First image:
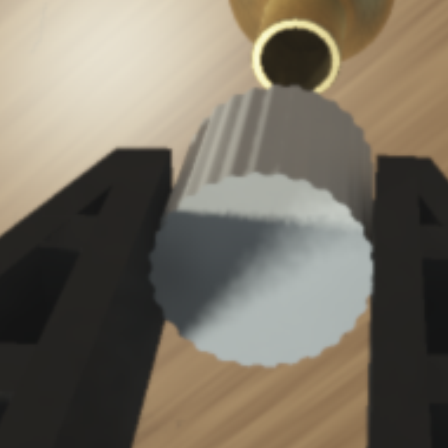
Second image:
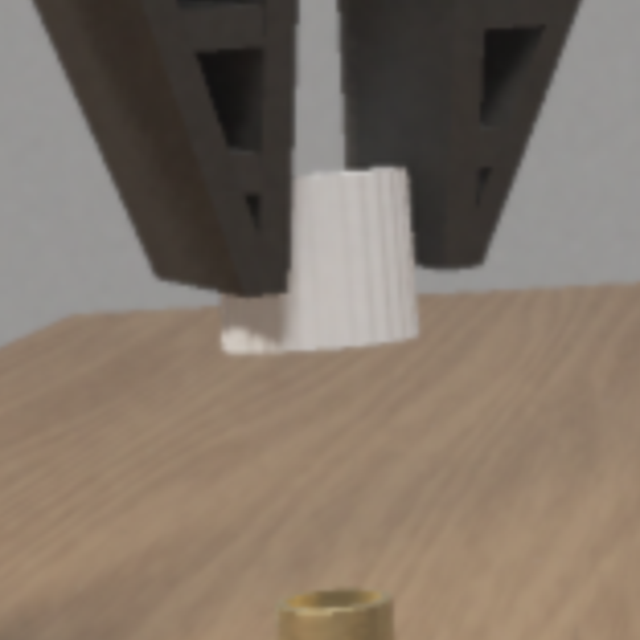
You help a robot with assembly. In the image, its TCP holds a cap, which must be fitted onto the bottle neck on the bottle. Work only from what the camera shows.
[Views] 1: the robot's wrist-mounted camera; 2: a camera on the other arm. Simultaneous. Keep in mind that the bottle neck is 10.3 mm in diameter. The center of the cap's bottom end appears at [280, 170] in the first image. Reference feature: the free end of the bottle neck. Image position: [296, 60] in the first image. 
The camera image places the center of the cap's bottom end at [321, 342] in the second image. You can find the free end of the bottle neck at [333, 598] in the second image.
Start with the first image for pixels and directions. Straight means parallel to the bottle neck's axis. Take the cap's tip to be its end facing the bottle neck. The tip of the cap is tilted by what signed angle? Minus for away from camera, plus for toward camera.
-2°
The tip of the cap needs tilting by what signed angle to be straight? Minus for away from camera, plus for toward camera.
+2°
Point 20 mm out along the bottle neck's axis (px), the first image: [275, 155]
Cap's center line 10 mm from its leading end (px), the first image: [268, 236]
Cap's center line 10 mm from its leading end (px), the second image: [312, 227]
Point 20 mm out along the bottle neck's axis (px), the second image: [316, 371]
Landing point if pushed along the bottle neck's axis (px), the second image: [339, 597]
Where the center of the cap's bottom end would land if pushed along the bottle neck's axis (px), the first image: [302, 60]
